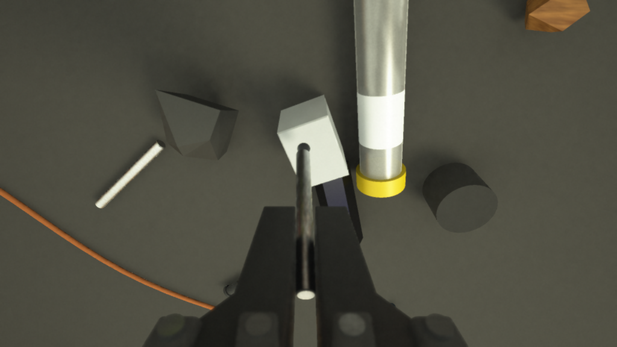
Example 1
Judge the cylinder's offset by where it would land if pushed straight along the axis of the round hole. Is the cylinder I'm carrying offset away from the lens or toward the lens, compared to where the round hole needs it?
It's offset toward the lens.
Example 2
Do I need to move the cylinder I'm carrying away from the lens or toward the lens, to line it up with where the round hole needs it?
I need to move it away from the lens.
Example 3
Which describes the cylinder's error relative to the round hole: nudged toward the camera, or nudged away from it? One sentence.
It's nudged toward the camera.
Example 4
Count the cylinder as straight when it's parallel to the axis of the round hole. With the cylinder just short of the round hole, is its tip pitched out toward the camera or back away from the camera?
Out toward the camera
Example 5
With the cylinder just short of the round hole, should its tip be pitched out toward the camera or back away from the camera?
Back away from the camera
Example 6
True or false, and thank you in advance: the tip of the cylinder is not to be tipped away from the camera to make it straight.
False
